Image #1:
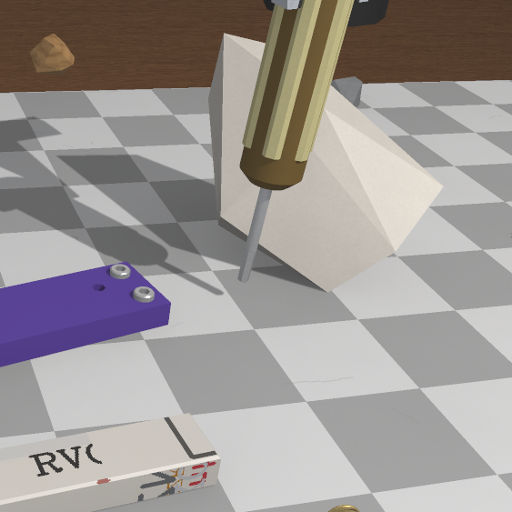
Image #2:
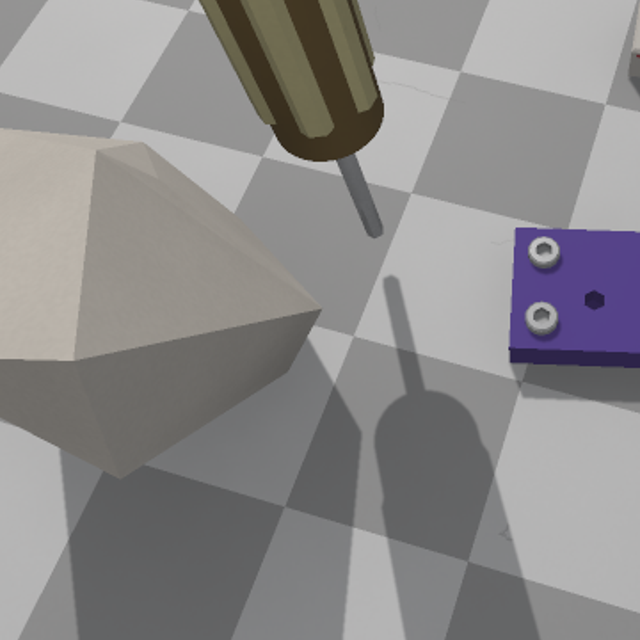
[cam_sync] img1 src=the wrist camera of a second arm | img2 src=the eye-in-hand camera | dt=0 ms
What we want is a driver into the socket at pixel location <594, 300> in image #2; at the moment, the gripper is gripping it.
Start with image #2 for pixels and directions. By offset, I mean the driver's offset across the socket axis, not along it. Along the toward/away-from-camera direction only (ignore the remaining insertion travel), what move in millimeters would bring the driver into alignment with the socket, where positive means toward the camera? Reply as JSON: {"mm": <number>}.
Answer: {"mm": 17.7}
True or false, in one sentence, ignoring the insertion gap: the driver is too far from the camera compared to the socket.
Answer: True, it is too far from the camera.
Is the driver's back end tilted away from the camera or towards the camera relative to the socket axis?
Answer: away
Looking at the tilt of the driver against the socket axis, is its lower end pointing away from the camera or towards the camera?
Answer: towards
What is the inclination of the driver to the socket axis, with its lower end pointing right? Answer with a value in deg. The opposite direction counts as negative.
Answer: +4
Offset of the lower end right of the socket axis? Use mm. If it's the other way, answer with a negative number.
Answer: -38.5
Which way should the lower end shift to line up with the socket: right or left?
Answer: right
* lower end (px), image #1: x=242, y=280
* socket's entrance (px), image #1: x=98, y=287
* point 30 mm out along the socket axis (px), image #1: x=106, y=189
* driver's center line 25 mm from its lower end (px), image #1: x=263, y=201
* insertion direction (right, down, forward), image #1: [-0.06, 0.85, 0.52]
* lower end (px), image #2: x=375, y=231
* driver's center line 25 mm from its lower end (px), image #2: x=343, y=151
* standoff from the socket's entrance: 0.2 mm
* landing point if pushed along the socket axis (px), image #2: x=375, y=232
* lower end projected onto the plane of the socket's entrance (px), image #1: x=242, y=280
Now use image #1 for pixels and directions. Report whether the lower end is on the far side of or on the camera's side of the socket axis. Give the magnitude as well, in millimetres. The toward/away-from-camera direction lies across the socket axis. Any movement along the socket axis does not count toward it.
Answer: 14.2 mm to the far side
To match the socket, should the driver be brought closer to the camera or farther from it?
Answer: Closer
